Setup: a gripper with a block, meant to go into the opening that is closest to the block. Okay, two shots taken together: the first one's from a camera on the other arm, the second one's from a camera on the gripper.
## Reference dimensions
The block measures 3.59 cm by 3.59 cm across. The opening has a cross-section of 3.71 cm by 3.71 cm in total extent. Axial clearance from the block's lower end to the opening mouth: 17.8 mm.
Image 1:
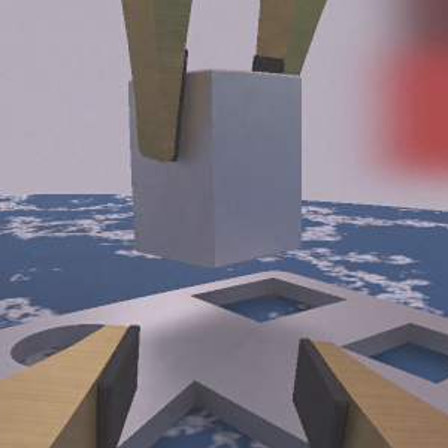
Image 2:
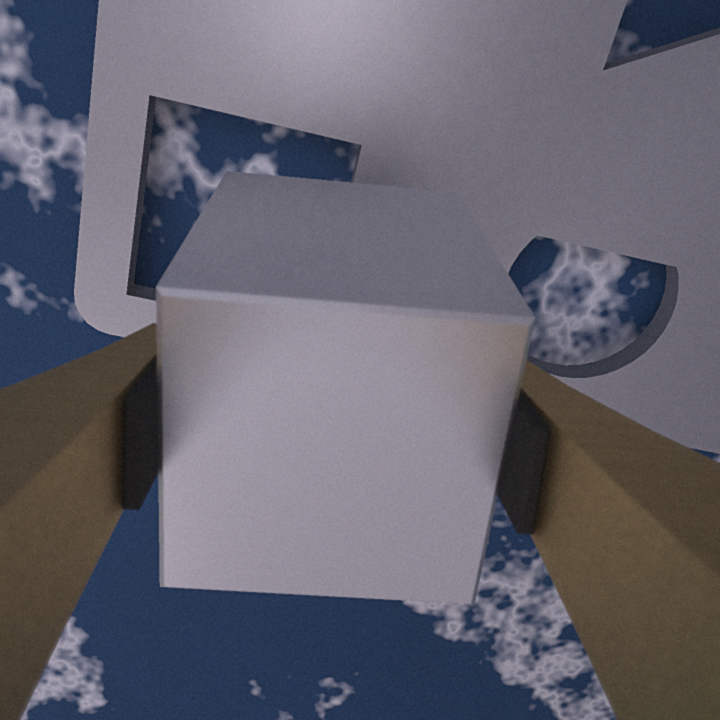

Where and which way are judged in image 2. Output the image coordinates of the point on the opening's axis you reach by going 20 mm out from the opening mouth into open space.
(225, 256)

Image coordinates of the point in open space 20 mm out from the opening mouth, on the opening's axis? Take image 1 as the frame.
(267, 237)

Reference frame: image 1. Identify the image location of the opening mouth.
(267, 297)

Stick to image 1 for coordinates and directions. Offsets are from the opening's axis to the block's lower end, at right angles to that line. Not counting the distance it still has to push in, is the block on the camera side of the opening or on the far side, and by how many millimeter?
On the camera side, 9.4 mm.

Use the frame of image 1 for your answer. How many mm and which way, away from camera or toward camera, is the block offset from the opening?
9.4 mm toward the camera.

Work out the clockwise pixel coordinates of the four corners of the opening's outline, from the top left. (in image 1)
(189, 295), (273, 277), (348, 299), (260, 322)

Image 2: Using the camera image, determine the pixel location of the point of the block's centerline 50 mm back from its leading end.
(332, 452)

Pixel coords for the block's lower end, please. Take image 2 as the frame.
(333, 288)

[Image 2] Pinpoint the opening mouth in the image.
(239, 222)

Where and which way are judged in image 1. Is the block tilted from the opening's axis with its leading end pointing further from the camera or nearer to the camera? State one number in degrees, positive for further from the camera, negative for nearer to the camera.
0.0

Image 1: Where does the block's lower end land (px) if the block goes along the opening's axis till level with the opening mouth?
(219, 306)

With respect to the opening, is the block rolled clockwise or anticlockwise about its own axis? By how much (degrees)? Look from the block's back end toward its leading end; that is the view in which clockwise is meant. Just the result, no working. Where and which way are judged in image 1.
Anticlockwise, 7.6°

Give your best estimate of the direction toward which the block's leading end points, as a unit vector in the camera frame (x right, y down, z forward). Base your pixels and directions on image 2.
[-0.03, -0.42, 0.91]

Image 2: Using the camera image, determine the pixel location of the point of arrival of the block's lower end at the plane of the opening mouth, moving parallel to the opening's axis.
(333, 255)

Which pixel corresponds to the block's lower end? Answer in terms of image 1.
(217, 250)

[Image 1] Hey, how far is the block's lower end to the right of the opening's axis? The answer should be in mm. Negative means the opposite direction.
-15.6

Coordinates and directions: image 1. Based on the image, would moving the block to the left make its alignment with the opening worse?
Yes

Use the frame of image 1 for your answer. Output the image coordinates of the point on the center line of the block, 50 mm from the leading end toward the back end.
(214, 84)

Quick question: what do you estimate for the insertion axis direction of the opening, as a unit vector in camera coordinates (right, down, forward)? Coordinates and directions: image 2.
[-0.03, -0.42, 0.91]

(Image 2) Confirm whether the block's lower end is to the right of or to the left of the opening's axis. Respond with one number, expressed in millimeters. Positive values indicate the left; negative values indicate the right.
-18.0
